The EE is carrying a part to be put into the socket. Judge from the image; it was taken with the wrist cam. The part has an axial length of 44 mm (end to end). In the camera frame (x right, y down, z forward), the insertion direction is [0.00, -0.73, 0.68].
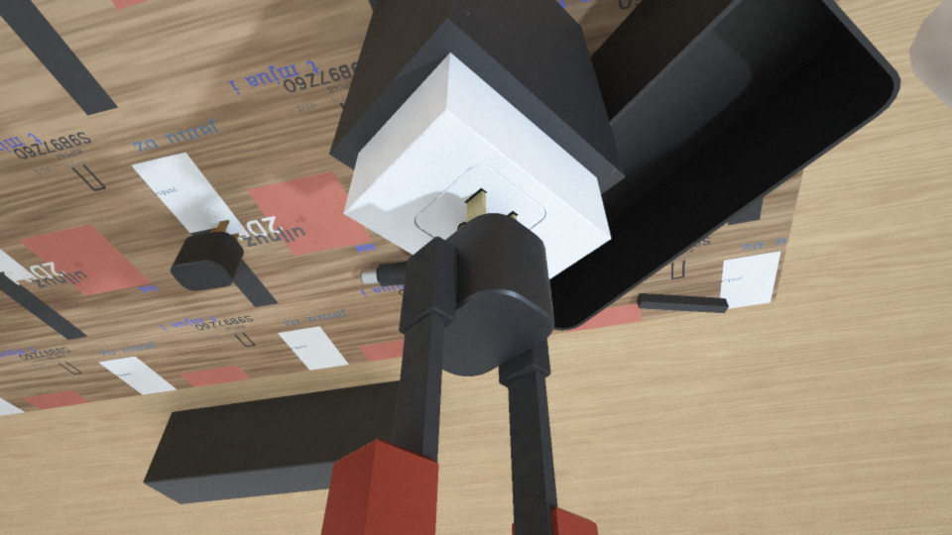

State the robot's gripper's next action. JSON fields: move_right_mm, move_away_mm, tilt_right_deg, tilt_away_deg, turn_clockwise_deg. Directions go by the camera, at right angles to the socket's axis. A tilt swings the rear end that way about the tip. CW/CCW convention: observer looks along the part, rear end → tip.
{"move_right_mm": -0.1, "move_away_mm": 0.0, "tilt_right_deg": 0, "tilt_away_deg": 0, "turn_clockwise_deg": -1}

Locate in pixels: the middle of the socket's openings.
[479, 218]

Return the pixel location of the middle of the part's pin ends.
[480, 218]

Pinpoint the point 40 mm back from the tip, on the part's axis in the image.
[480, 326]

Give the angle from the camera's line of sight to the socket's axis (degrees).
41.9°

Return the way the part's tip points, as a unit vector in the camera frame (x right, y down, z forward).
[0.00, -0.73, 0.68]

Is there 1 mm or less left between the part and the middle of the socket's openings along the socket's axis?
Yes

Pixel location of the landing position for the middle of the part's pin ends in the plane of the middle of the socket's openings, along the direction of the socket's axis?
[480, 218]
